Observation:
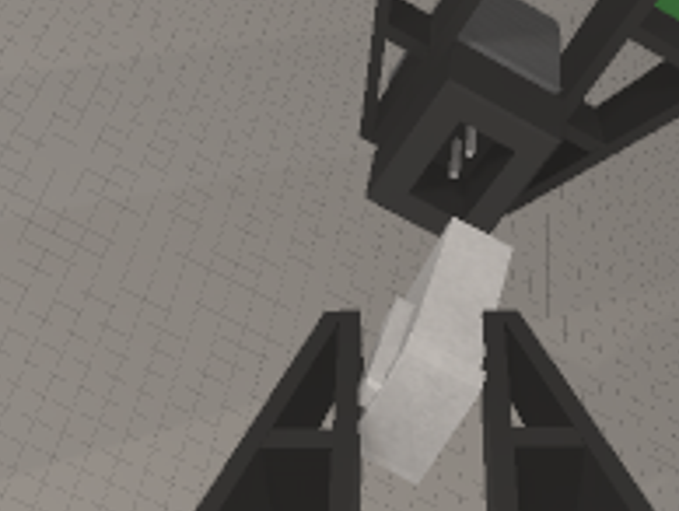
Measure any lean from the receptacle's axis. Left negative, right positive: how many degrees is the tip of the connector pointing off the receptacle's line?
7.5°
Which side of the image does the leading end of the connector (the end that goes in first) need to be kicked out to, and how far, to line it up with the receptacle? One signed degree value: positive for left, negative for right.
7.5°
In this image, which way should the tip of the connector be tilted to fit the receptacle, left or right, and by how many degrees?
Left, 7.5 degrees
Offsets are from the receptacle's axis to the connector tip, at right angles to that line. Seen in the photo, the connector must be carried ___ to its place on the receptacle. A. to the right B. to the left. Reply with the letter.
B
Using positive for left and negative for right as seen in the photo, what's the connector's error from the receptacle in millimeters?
-0.6 mm
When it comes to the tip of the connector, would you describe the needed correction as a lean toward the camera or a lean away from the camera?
Toward
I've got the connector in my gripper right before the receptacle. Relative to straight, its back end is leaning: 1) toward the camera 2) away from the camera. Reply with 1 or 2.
1
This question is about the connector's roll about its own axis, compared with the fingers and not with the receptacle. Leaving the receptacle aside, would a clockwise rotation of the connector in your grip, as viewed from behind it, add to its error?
Yes
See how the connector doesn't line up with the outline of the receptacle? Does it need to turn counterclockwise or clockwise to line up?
clockwise
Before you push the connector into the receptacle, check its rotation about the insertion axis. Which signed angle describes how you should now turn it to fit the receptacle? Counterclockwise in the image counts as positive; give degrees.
-5.5°
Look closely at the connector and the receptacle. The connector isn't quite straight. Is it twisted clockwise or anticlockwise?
anticlockwise
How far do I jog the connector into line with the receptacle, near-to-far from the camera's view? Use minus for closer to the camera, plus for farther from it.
+2.7 mm
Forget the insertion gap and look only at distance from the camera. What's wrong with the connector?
Too close to the camera.
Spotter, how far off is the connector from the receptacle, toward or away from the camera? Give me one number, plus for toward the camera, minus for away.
+2.7 mm
